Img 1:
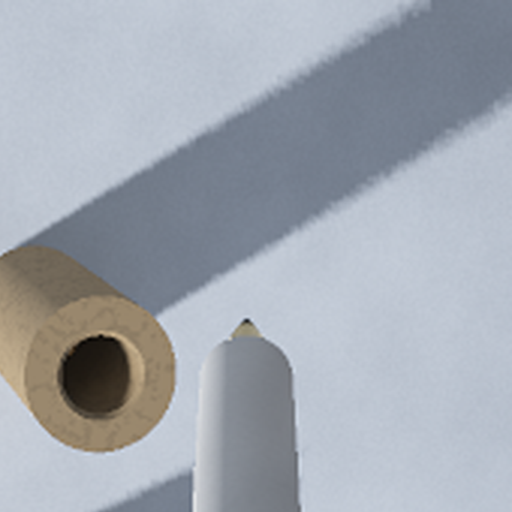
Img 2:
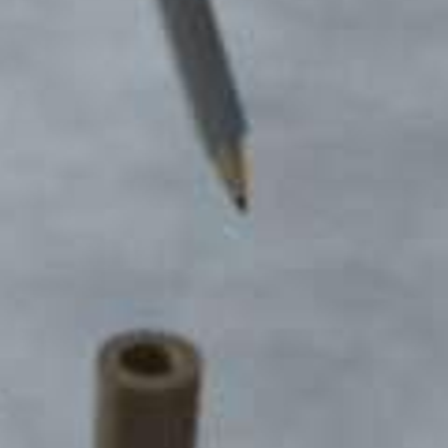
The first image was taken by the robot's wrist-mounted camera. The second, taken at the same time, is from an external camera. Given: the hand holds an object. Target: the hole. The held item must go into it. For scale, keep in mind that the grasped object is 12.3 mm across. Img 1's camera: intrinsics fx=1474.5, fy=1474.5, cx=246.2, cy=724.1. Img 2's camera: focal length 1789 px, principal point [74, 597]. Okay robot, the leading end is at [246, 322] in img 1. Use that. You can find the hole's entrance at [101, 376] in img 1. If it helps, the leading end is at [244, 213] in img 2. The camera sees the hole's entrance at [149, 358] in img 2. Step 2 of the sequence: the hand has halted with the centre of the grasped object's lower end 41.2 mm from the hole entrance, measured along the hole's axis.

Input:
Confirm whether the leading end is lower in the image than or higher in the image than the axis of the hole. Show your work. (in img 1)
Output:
Leading end at [246, 322], hole at [101, 376]
Gap along the axis ≈ 41.2 mm
Pushed straight in, it lands at [167, 274]
Its miss has a component of 96.7 px up in the image
Scale that way ≈ 6.1 px/mm
Offset = 96.7 / 6.1 = 15.9 mm
Final answer: higher
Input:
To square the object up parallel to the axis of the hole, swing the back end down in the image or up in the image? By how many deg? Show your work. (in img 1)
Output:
Leading end at [246, 322]
50 mm back along its center line: [246, 496]
If it were straight, that would be at [387, 406]
The difference has a component of 86.4 px down in the image
At about 8.58 px/mm, that's 86.4 / 8.58 = 10.1 mm
Its back end leans asin(10.1 / 50) = 12° that way, so its leading end points up in the image
Final answer: 12° up
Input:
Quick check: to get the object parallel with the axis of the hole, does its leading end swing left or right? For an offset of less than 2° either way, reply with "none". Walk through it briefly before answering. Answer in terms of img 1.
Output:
Leading end at [246, 322]
50 mm back along its center line: [246, 496]
If it were straight, that would be at [387, 406]
The difference has a component of 128.1 px left
At about 8.24 px/mm, that's 128.1 / 8.24 = 15.5 mm
Its back end leans asin(15.5 / 50) = 18° that way, so its leading end points right
Final answer: left
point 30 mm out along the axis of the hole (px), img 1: [148, 420]
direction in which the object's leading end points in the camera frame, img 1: [0.00, -0.62, 0.79]
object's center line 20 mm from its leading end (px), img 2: [220, 132]
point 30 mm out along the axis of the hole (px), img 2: [155, 252]
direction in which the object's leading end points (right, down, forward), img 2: [0.32, 0.79, 0.52]
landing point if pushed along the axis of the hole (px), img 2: [230, 362]
